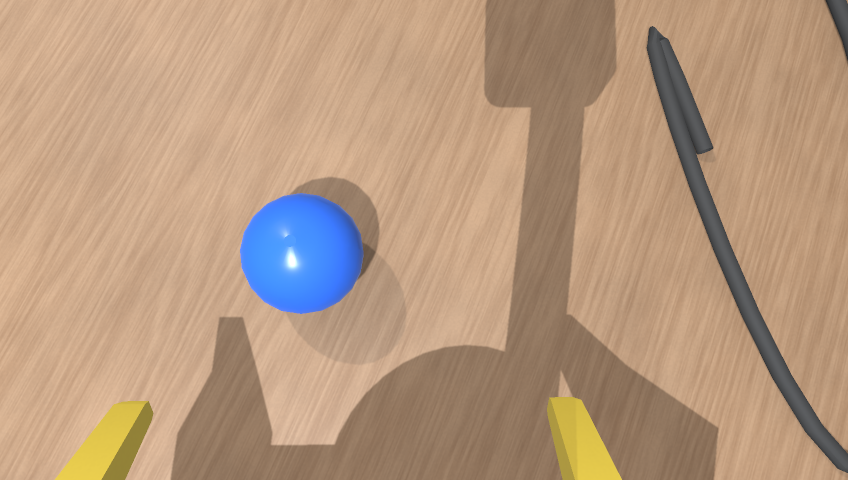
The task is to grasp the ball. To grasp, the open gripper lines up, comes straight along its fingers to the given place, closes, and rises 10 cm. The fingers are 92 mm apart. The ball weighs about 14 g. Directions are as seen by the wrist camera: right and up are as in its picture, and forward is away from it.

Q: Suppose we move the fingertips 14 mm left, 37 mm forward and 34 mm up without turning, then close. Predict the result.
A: It's held firmly, and lifts cleanly.
